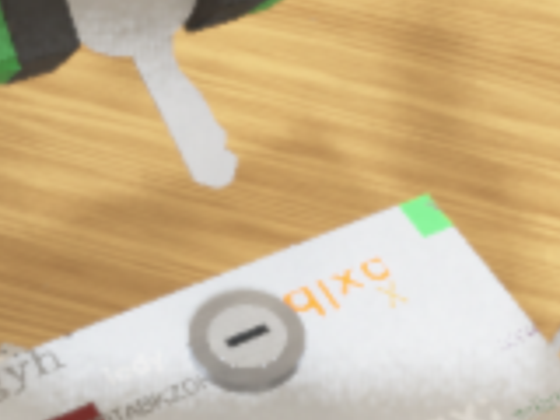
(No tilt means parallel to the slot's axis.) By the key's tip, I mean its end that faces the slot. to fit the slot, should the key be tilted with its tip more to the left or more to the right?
left
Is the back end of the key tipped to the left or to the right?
left
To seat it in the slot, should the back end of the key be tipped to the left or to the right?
right
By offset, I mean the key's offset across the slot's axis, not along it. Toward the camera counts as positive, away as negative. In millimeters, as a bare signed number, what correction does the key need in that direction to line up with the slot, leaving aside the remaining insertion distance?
-2.9
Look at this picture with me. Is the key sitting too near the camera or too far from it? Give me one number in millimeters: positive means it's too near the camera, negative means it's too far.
+2.9 mm
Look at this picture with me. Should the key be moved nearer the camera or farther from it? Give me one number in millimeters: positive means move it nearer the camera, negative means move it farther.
-2.9 mm
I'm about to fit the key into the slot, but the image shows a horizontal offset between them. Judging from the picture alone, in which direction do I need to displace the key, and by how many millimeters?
Right, 4.6 mm.
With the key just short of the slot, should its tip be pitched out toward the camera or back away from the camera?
Back away from the camera
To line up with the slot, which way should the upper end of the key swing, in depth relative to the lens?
Toward the lens
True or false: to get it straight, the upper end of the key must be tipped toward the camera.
True
